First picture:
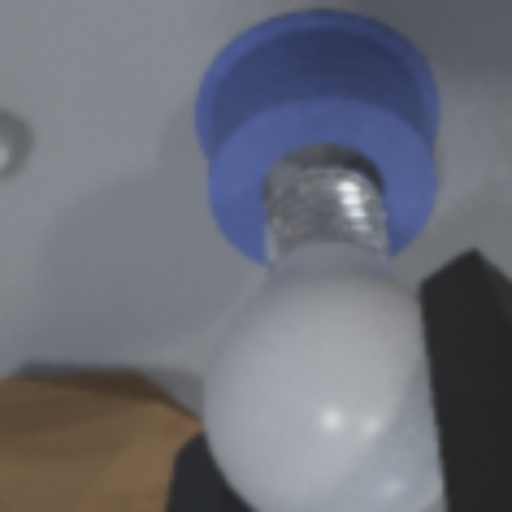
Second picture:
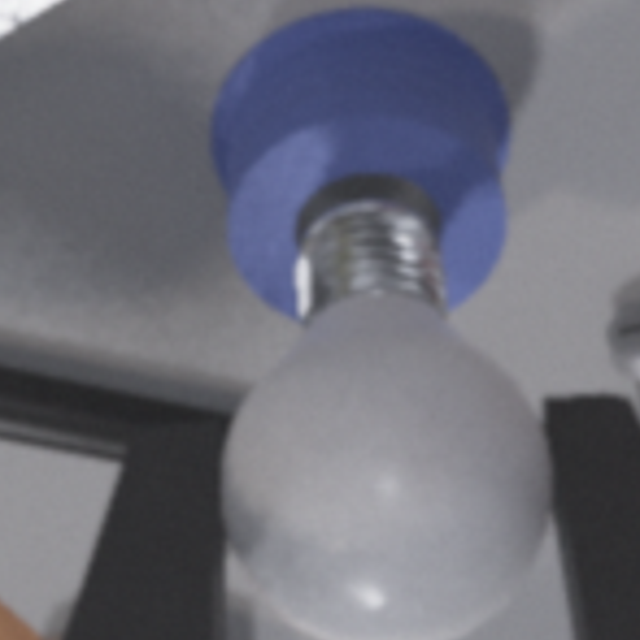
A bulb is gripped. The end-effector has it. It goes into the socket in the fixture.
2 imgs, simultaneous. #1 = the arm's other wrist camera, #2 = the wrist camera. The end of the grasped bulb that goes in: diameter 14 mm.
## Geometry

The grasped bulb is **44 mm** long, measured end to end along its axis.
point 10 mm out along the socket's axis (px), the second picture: [373, 298]
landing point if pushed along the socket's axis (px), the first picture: [323, 192]
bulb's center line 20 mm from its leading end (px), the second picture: [381, 397]
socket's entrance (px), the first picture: [323, 192]
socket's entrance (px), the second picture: [368, 231]
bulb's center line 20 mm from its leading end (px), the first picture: [333, 328]
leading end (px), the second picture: [370, 253]
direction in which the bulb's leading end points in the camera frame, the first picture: [-0.09, -0.67, 0.74]
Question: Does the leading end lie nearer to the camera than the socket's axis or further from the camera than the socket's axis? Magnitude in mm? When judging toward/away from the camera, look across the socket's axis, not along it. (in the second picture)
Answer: 0.1 mm further
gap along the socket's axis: 3.4 mm
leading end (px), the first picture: [324, 210]
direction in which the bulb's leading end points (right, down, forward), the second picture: [-0.09, -0.67, 0.74]
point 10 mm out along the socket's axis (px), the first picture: [327, 247]
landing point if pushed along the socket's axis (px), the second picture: [368, 232]
